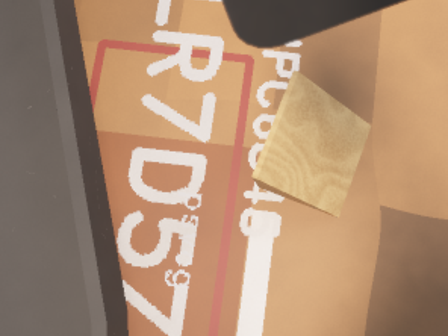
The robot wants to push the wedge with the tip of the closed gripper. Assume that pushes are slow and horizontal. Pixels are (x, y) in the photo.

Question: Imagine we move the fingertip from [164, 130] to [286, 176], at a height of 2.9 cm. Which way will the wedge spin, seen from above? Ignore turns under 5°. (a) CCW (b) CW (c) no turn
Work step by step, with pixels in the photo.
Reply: In the photo, it goes mostly right.
The center of mass is at [304, 147]. Projected to the push's height, it's at [305, 140].
The push's line passes below the center of mass.
Pushing right, below the center of mass, turns it counterclockwise.
Answer: a
